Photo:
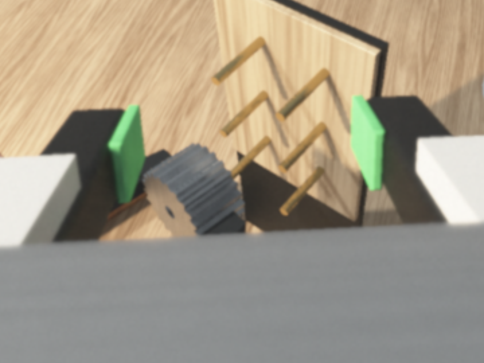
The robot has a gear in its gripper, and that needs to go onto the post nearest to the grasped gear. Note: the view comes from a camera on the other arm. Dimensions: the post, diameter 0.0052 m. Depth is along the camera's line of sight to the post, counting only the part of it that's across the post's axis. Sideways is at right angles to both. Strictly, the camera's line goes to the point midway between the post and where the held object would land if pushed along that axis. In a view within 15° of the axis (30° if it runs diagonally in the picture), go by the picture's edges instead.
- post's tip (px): [280, 117]
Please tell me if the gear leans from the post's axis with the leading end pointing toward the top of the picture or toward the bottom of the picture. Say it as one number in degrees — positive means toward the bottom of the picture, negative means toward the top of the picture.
9.6
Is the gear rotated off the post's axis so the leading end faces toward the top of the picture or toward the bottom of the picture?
down
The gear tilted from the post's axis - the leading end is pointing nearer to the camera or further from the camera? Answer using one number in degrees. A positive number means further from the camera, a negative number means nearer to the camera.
-0.1
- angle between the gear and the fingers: 0.0°
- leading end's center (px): [215, 180]
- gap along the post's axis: 45.0 mm
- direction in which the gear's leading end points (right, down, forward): [0.72, -0.49, 0.48]
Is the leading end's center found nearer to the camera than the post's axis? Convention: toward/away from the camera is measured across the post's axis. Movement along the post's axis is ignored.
yes
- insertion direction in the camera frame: [0.61, -0.62, 0.49]
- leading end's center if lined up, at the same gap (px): [214, 182]
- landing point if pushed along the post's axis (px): [281, 115]
